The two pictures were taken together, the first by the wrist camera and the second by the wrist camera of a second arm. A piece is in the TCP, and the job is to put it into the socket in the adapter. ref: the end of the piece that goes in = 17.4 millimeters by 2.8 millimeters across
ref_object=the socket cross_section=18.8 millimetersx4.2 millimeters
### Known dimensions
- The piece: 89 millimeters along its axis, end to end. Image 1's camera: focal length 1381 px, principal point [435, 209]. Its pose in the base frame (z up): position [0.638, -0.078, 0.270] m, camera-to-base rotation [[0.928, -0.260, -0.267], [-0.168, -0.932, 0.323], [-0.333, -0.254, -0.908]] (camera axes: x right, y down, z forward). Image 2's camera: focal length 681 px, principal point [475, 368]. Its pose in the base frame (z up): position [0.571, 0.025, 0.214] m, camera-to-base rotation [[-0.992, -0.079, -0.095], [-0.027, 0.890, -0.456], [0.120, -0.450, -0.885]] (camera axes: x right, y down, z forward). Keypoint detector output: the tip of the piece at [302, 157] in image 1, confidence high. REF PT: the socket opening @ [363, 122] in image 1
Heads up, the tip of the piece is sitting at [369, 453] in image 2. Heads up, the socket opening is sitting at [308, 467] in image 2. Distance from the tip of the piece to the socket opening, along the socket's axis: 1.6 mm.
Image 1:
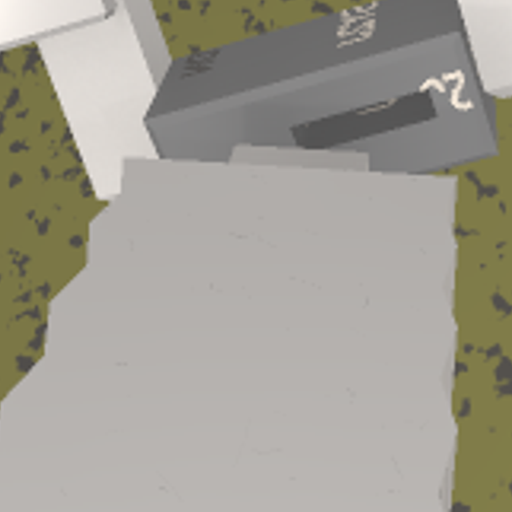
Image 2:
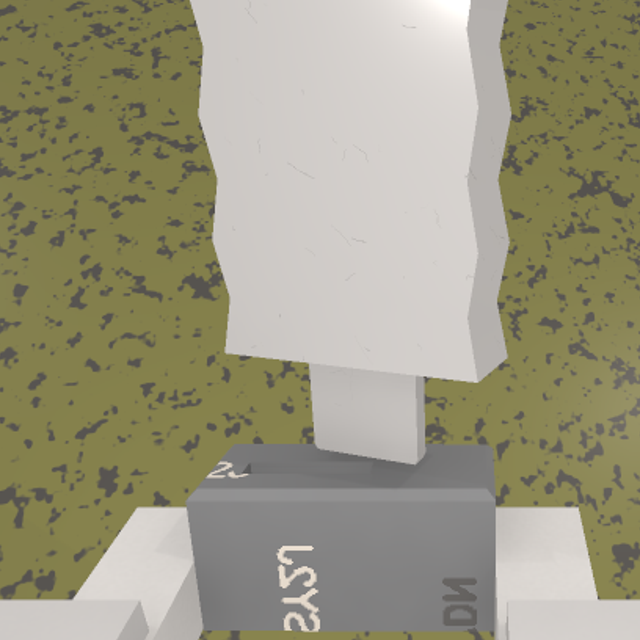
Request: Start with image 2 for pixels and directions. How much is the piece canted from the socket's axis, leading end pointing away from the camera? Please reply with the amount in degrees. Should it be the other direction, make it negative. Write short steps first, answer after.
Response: Leading end at [369, 453]
50 mm back along its center line: [352, 99]
If it were straight, that would be at [352, 99]
The difference has a component of 0.0 px away from the camera
At about 0.72 px/mm, that's 0.0 / 0.72 = 0.0 mm
Its back end leans asin(0.0 / 50) = 0° that way
So: 0
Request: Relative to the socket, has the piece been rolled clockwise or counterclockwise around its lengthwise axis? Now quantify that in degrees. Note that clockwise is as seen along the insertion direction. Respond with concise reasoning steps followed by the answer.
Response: Across its leading end, its midline runs from [322, 445] to [419, 461]
Matched to the socket, that would run from [315, 453] to [424, 453]
So it's rolled about 20° clockwise
So: 20 degrees clockwise
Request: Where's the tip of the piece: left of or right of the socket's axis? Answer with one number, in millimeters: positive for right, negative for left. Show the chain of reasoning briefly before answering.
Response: Leading end at [369, 453], socket at [308, 467]
Gap along the axis ≈ 1.6 mm
Pushed straight in, it lands at [370, 462]
Its miss has a component of 61.6 px right
Scale that way ≈ 6.77 px/mm
Offset = 61.6 / 6.77 = 9.1 mm
So: 9.1
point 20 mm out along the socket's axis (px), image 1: [353, 192]
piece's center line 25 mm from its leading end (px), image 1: [280, 252]
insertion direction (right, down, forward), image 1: [0.01, -0.47, 0.89]
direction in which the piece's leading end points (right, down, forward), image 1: [0.01, -0.47, 0.88]
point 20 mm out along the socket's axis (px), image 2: [298, 338]
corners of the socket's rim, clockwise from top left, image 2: [250, 461], [373, 461], [369, 474], [241, 474]
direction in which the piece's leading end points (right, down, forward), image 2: [0.00, 0.96, 0.29]
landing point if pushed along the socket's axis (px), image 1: [303, 152]
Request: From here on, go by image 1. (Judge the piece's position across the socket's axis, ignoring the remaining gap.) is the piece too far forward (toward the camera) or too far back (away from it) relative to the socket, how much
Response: too far back, 5.9 mm
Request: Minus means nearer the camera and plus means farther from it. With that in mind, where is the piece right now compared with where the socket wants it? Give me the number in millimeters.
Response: +5.9 mm
